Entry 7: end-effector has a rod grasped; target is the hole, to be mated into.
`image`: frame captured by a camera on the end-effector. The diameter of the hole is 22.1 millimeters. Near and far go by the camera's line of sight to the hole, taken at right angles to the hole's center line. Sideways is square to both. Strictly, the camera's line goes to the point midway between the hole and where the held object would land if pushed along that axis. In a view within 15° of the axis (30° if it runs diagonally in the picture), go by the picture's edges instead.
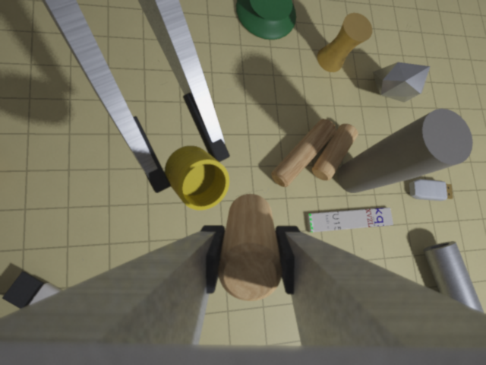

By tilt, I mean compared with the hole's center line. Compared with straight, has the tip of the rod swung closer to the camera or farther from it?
farther
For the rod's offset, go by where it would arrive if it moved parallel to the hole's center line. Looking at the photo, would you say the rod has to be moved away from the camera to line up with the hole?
No
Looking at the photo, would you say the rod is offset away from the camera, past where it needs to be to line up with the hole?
Yes
